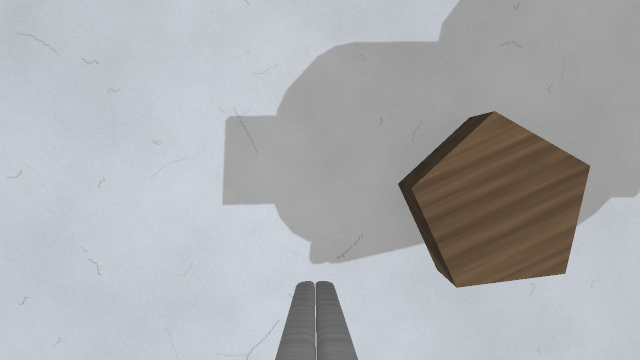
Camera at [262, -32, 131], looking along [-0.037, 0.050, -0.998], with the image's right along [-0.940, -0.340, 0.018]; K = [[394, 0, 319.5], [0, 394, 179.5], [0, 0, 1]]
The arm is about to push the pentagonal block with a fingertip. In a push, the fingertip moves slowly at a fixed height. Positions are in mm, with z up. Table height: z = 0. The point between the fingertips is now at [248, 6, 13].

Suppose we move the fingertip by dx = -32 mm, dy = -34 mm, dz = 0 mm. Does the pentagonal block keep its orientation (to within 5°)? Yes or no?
Yes

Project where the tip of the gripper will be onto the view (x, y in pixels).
[451, 219]

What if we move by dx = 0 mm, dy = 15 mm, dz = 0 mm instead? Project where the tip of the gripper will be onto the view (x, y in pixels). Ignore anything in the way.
[298, 334]

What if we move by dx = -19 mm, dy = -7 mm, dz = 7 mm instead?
[386, 294]
